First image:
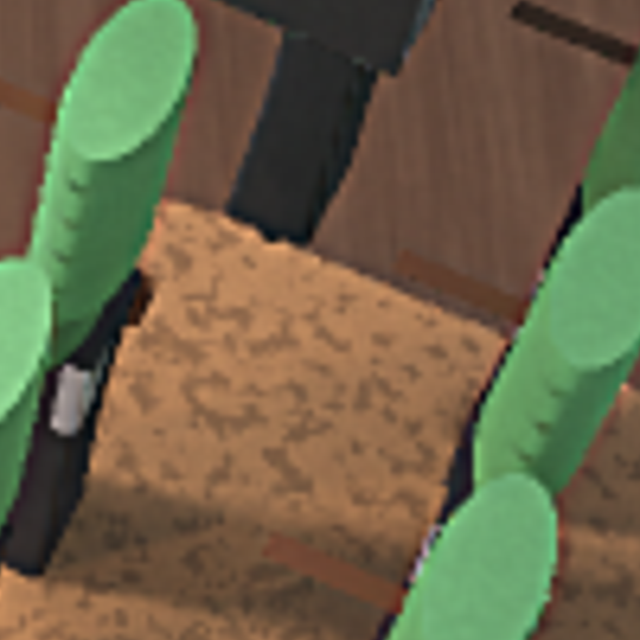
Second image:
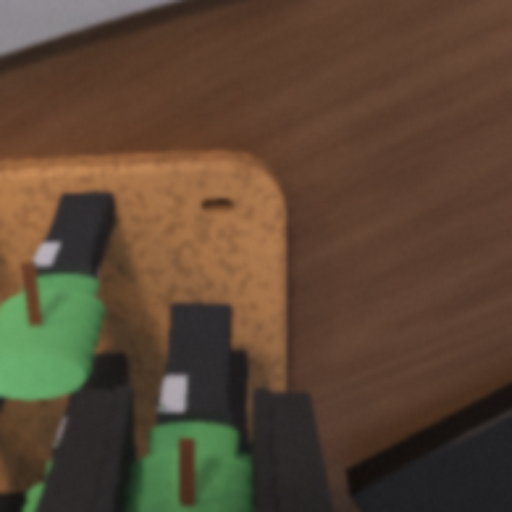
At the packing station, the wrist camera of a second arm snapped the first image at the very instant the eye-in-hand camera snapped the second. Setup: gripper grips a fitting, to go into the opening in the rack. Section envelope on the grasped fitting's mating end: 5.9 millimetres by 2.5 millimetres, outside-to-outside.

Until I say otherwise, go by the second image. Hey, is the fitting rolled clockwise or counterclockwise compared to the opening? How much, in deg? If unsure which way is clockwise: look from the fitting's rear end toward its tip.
2 deg clockwise
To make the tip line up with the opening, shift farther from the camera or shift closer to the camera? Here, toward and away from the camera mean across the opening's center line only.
closer
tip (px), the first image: (276, 223)
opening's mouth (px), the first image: (135, 299)
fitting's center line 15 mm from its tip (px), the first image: (312, 113)
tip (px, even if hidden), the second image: (201, 307)
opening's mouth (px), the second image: (217, 205)
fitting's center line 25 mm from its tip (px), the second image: (196, 382)
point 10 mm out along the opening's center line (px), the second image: (216, 225)
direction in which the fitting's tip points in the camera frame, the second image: [0.01, -0.52, 0.85]
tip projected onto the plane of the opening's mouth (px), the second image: (205, 254)
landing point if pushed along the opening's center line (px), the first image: (228, 368)
